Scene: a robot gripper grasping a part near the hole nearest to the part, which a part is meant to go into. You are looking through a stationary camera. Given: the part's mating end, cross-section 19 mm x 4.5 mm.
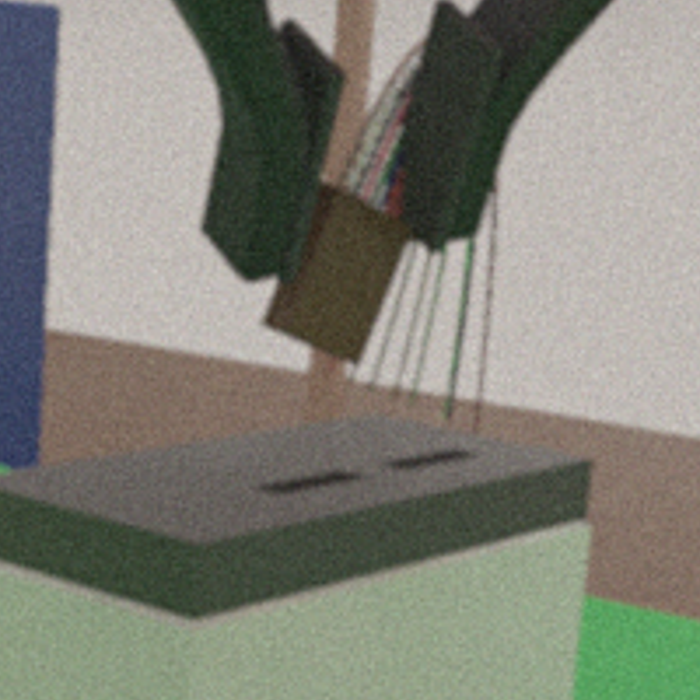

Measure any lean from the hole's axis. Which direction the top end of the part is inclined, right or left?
It is inclined to the right.
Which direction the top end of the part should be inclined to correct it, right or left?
It should be inclined to the left.
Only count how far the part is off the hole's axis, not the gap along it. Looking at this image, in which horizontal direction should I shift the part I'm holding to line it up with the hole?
To the right.
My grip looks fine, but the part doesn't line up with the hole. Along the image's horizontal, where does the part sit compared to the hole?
To the left of it.
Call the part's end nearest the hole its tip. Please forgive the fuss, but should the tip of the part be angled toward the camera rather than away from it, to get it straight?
No
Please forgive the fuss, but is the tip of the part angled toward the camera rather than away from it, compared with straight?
Yes
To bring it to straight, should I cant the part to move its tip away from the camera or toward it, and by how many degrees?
Tip away from the camera, 9°
